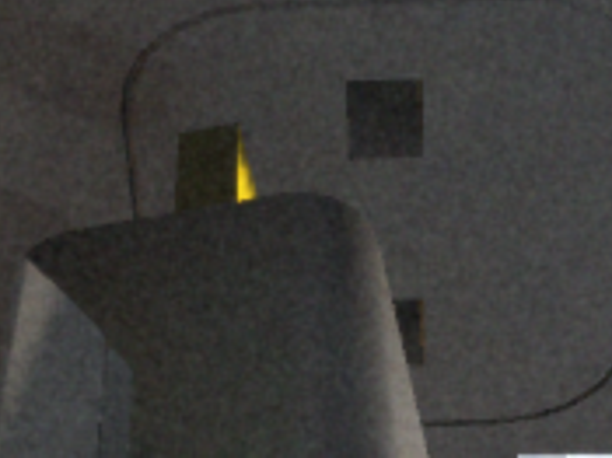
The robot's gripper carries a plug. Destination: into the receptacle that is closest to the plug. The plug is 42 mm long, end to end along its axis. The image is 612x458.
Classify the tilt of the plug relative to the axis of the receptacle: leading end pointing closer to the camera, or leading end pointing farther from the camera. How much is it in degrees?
12° farther

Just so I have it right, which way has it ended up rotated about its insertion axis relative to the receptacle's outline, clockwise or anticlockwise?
Anticlockwise

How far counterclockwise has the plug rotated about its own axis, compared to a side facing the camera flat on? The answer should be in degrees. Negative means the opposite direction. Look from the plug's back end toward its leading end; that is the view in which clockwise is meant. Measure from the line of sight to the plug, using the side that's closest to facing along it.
12
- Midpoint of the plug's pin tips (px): x=254, y=296
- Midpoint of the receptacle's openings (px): x=387, y=231
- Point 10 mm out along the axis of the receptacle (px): x=398, y=353
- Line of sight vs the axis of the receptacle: 50°
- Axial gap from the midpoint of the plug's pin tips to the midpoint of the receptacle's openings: 5.4 mm
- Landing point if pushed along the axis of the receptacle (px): x=253, y=232
